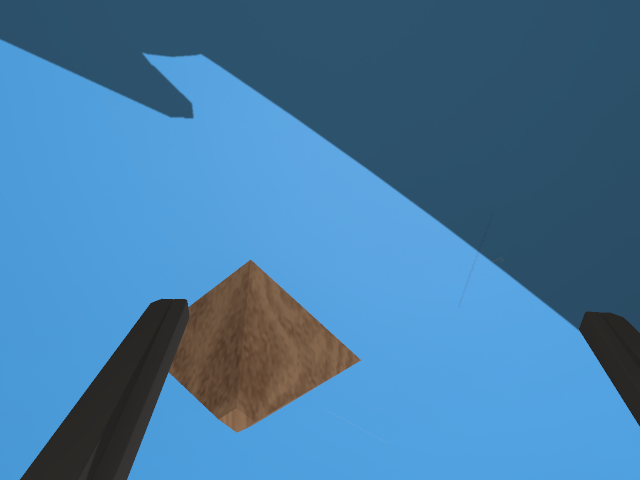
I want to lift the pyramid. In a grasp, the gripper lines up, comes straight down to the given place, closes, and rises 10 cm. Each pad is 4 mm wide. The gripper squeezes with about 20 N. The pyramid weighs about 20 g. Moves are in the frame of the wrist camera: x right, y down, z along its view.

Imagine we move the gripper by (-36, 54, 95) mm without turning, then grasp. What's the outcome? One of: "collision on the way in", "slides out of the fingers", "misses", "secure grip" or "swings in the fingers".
slides out of the fingers

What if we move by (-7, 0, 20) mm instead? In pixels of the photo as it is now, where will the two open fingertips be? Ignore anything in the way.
(182, 294) and (497, 303)

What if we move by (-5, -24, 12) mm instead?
(178, 173) and (518, 183)

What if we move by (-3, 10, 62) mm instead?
(233, 312) and (458, 319)
